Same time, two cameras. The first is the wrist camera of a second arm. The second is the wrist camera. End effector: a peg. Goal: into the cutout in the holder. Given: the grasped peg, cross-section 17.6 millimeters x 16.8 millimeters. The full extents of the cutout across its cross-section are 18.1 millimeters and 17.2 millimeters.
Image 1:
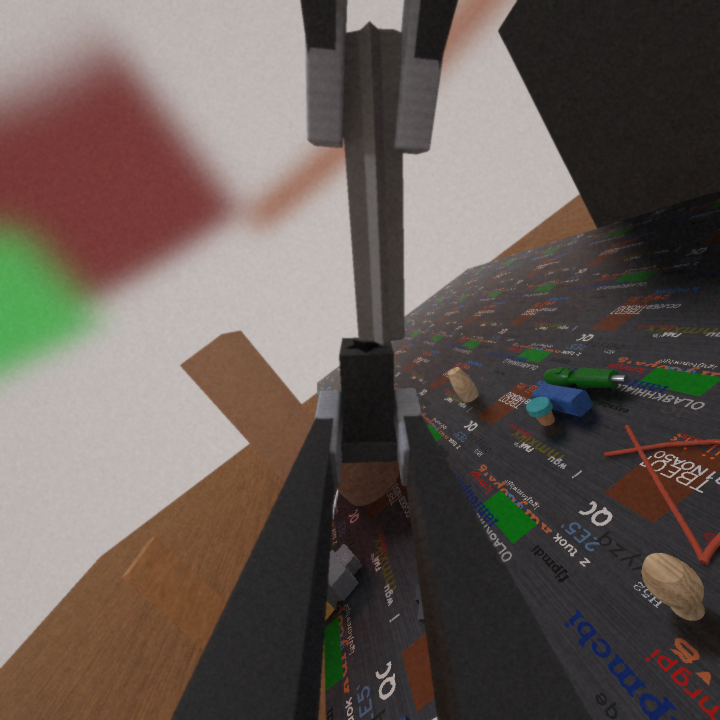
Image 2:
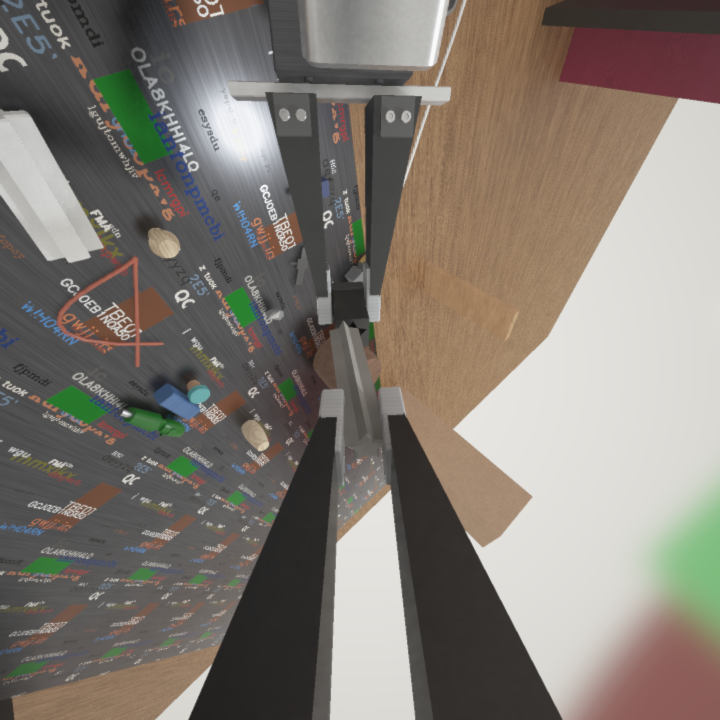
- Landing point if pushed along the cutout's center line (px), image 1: (381, 348)
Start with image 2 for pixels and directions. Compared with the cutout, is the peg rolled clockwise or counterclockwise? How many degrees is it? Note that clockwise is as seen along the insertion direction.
1° counterclockwise
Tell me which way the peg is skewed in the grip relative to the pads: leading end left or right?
Left
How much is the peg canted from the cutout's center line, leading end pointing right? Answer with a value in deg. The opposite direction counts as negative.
-2
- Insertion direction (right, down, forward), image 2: [-0.12, -0.64, 0.76]
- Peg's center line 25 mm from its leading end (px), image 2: (348, 356)
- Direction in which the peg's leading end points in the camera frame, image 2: [-0.15, -0.61, 0.78]
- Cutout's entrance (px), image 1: (366, 345)
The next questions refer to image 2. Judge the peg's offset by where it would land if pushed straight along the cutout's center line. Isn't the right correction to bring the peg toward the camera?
No
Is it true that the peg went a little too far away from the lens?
No
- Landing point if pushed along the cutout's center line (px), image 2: (343, 329)
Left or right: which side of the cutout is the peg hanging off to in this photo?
left
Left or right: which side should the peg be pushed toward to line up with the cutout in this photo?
right
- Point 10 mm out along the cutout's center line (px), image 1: (365, 321)
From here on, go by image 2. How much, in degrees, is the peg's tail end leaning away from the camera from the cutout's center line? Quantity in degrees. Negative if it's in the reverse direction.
-2
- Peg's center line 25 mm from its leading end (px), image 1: (378, 273)
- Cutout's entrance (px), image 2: (352, 333)
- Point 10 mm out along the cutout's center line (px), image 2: (354, 342)
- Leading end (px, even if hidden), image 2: (343, 332)
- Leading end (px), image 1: (381, 338)
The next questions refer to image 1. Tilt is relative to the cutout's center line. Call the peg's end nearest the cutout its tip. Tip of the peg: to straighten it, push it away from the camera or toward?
Toward
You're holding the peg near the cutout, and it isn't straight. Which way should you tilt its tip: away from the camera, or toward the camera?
toward
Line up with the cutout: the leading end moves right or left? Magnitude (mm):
6.1 mm left
